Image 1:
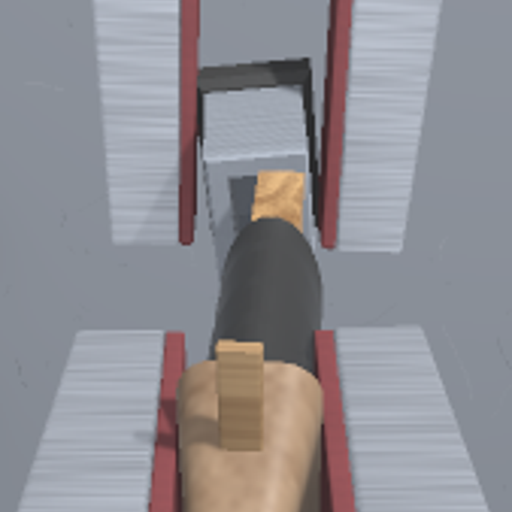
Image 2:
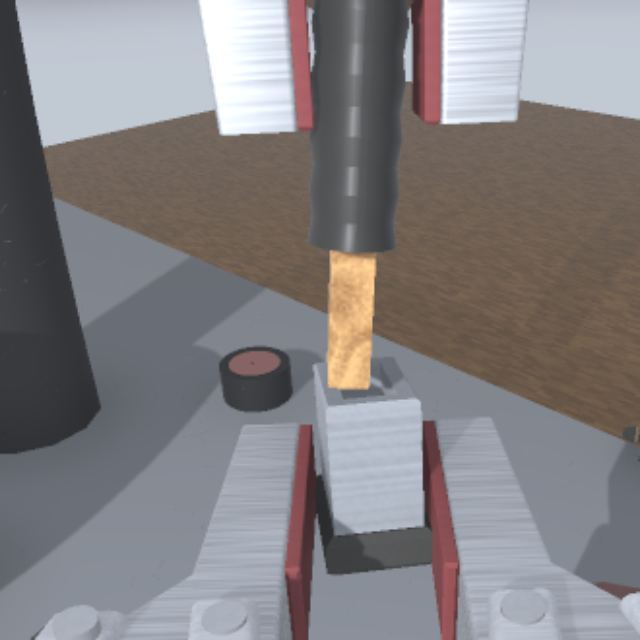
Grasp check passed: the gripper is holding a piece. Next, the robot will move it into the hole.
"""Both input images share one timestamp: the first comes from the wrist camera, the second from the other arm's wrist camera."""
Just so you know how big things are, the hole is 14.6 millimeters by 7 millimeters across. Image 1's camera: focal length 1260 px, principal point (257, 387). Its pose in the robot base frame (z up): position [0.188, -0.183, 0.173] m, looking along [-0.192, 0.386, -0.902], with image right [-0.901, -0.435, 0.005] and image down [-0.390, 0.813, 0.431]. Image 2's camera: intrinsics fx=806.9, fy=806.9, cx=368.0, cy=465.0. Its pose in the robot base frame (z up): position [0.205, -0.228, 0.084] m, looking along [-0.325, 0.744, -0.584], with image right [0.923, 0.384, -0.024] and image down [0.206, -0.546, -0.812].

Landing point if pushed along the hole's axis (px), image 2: (347, 386)
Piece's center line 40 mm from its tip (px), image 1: (254, 447)
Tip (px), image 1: (281, 217)
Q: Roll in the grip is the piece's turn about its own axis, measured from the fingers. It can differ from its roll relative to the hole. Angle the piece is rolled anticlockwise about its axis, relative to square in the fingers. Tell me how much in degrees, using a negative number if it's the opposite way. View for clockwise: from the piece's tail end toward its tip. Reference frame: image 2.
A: 0
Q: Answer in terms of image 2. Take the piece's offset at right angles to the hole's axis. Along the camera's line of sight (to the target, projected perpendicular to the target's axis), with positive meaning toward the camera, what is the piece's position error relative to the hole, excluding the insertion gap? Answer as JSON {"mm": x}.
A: {"mm": 3}
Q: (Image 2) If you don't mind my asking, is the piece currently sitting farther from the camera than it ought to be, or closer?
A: closer
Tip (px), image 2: (346, 376)
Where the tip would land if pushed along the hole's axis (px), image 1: (281, 211)
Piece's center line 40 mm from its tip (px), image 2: (359, 36)
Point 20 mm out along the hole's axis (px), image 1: (267, 324)
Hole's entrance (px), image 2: (362, 379)
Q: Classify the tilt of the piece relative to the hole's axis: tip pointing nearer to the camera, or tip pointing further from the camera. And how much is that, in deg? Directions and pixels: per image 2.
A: Nearer, 3°
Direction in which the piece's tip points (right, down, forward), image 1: [0.08, -0.64, 0.77]
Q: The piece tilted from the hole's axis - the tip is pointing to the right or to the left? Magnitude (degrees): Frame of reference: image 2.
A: Left, 6°
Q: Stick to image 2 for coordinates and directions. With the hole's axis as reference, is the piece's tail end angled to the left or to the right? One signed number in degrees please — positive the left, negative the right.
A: -6
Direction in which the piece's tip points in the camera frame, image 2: [-0.05, 0.93, 0.36]
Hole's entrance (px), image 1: (263, 229)
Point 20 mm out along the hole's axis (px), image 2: (354, 227)
